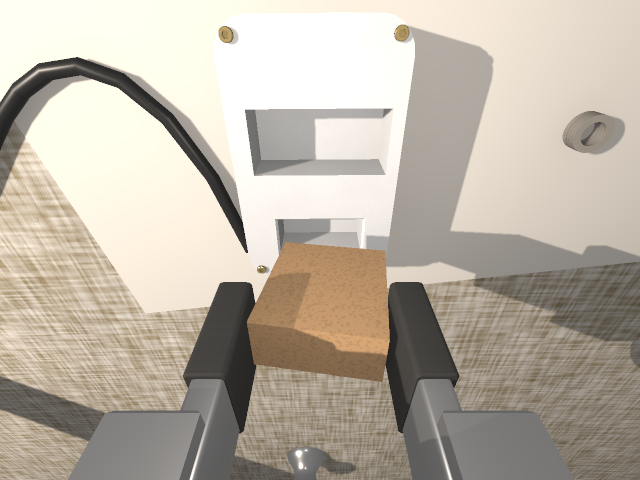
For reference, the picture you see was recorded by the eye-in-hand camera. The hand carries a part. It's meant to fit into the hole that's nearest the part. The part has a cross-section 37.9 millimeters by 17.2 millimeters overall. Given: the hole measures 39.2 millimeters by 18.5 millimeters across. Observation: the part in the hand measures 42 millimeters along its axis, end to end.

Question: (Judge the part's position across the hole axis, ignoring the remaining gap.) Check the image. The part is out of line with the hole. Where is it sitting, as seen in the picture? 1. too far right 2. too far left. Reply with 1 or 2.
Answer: 1

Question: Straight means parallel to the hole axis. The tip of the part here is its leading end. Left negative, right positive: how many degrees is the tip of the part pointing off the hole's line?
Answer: 8.6°

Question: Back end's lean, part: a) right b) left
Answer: b

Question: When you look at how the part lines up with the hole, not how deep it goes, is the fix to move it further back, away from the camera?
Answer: Yes

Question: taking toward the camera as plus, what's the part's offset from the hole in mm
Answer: +5 mm

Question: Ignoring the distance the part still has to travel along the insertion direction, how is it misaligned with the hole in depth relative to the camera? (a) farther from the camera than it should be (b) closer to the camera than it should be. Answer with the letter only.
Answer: b

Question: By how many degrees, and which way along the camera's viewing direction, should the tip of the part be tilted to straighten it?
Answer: 3.7° toward the camera

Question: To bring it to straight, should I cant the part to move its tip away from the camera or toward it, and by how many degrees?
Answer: Tip toward the camera, 3.7°
